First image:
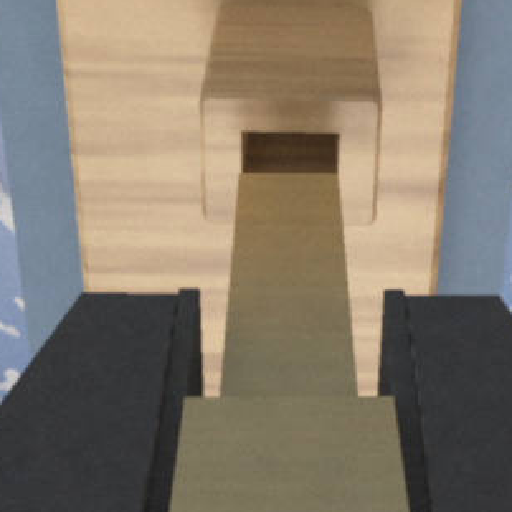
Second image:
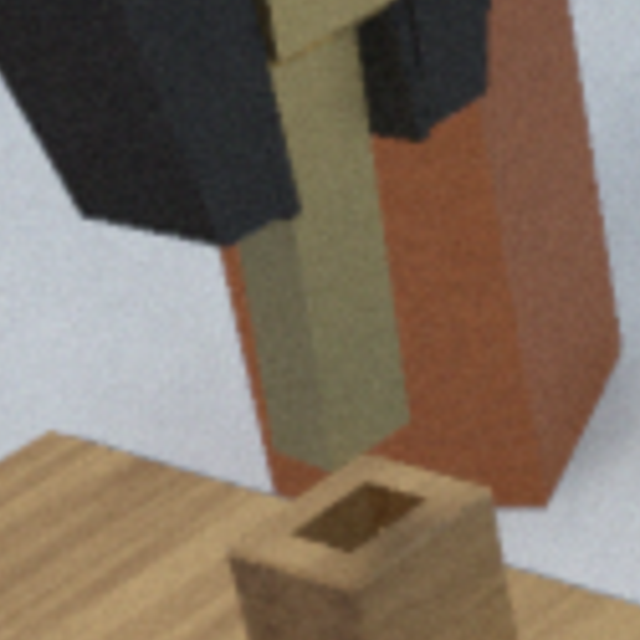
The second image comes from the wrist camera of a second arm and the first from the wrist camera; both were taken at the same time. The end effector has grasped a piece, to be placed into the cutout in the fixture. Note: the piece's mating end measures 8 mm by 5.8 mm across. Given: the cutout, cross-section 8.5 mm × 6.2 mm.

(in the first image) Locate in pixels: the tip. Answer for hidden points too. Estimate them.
(288, 205)
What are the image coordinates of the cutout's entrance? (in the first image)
(290, 163)
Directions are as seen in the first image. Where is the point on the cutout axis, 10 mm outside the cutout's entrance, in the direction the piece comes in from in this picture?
(287, 228)
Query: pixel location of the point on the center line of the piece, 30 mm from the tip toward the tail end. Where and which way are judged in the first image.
(288, 448)
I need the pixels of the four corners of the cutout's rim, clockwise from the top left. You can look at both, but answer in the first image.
(240, 131), (340, 133), (337, 194), (241, 193)
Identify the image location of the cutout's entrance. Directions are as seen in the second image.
(358, 516)
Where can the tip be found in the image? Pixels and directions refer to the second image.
(342, 435)
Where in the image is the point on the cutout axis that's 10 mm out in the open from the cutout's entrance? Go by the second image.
(332, 394)
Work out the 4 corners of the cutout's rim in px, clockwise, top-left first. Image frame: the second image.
(287, 534), (366, 480), (429, 498), (350, 553)
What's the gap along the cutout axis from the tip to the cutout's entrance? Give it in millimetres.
6.7 mm
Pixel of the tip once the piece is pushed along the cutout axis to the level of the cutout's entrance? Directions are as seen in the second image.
(359, 516)
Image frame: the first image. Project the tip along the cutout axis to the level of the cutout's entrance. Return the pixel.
(290, 163)
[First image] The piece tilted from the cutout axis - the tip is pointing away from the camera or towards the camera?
away
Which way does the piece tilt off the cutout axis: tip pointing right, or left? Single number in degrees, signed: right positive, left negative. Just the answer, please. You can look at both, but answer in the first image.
-1
